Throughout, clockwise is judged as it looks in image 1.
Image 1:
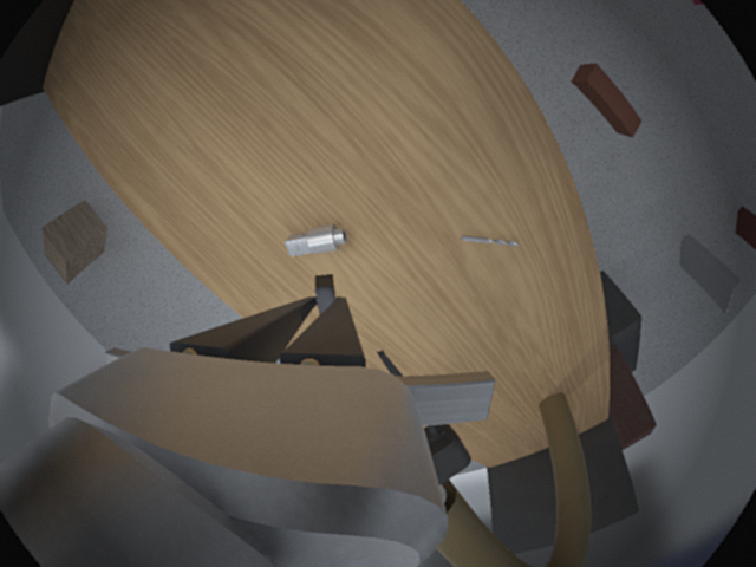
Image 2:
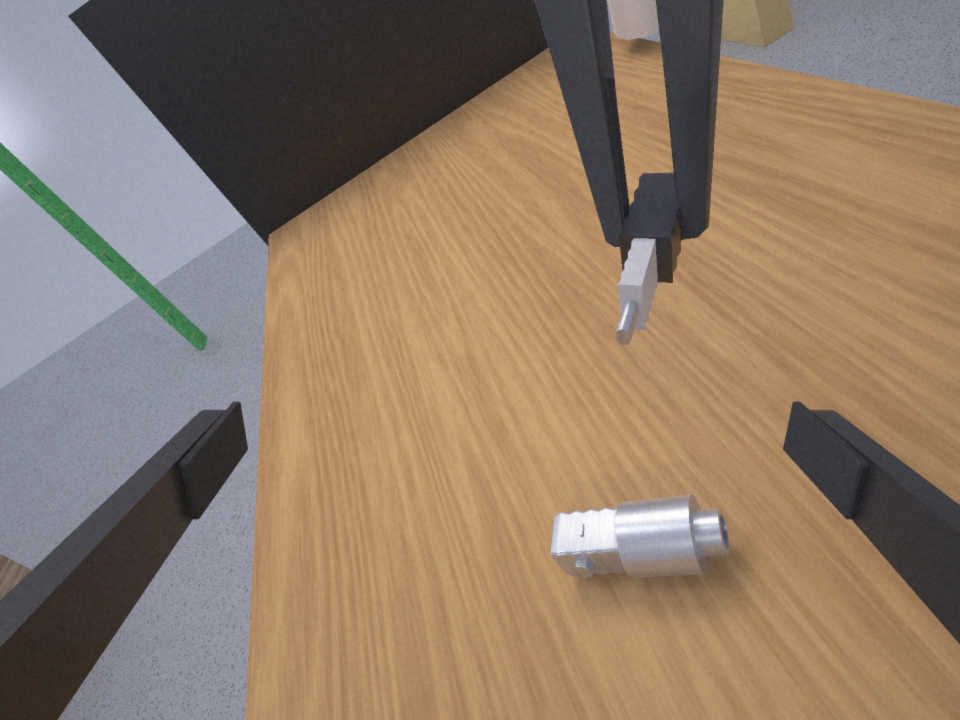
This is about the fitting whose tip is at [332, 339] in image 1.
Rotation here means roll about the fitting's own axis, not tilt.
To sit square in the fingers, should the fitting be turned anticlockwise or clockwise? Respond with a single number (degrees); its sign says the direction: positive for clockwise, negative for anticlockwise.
10
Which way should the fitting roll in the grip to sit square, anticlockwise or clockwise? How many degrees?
clockwise, 10 degrees
